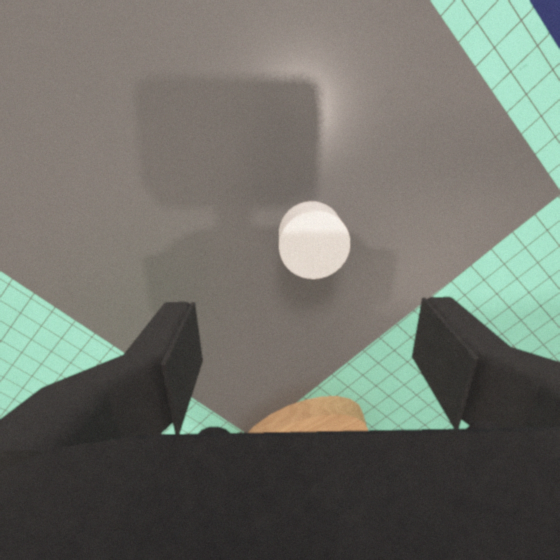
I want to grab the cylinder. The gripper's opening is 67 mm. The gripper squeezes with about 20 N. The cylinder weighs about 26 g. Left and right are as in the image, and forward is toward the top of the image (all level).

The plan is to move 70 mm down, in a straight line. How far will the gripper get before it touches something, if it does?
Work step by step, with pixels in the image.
Path of the gripper's tip: (307, 330) to (296, 253)
Height above the table: 108 mm to 38 mm
Nothing is in the way.
Answer: All the way

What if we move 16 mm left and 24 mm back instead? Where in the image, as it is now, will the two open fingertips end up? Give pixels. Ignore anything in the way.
(159, 393) and (357, 389)

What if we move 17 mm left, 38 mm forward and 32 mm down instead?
(158, 190) and (349, 186)

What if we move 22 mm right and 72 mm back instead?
(273, 485) and (442, 482)
